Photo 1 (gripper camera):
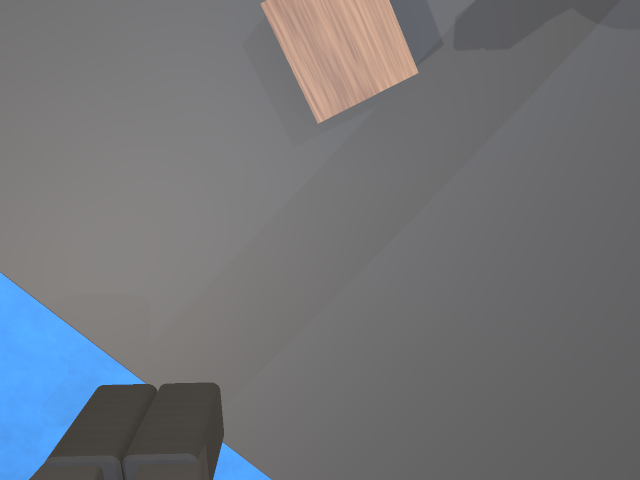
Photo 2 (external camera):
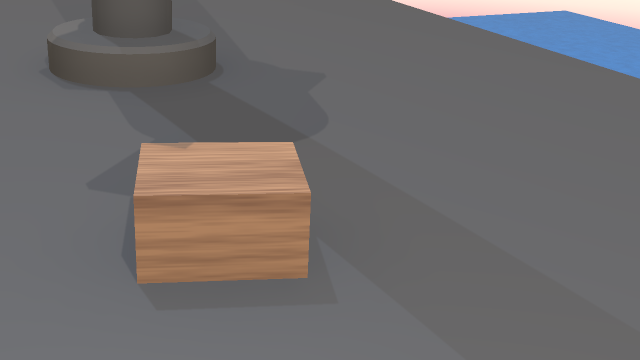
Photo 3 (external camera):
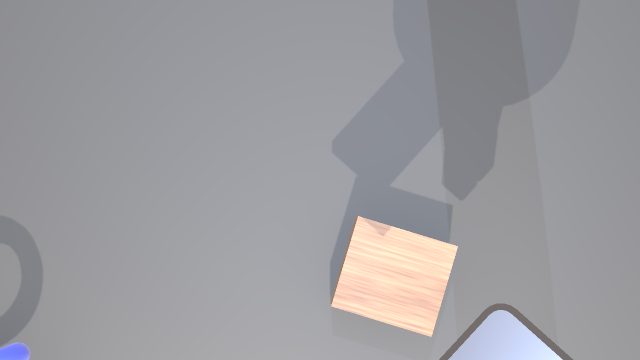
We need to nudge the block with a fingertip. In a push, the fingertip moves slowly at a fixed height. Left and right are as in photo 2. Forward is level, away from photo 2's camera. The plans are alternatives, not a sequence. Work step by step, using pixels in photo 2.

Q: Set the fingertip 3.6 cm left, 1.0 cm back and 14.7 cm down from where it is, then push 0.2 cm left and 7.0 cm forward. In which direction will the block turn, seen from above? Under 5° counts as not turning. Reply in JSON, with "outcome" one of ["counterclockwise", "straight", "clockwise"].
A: Center of mass: (220, 207)
Path: (265, 329) to (273, 209)
Looking along the push, its line passes 1.6 cm right of the center of mass.
Pushing on the right turns it counterclockwise.
Answer: {"outcome": "counterclockwise"}

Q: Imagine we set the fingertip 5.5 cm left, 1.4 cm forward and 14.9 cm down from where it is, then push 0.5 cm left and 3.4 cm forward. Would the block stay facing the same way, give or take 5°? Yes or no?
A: Center of mass: (220, 207)
Path: (197, 283) to (196, 227)
Looking along the push, its line passes 0.7 cm left of the center of mass.
Pushing on the left turns it clockwise.
Answer: No

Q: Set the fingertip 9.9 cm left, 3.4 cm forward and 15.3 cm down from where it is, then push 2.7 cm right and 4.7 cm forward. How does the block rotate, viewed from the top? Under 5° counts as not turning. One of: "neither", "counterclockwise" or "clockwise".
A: Center of mass: (220, 207)
Path: (52, 257) to (175, 196)
Looking along the push, its line passes 2.9 cm left of the center of mass.
Pushing on the left turns it clockwise.
Answer: clockwise

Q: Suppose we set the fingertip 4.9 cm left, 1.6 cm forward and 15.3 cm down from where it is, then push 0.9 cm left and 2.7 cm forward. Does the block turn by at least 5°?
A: Center of mass: (220, 207)
Path: (223, 293) to (201, 246)
Looking along the push, its line passes 0.8 cm left of the center of mass.
Pushing on the left turns it clockwise.
Answer: Yes
